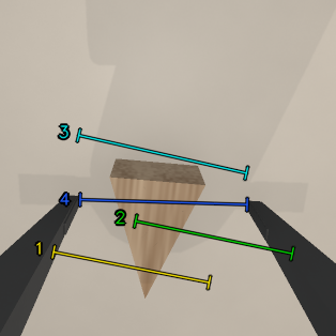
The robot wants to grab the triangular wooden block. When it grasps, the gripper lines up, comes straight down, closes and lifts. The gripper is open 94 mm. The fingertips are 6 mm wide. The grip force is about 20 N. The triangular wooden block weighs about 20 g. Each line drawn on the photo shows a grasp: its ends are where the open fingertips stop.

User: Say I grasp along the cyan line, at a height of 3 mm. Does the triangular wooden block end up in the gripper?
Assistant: No
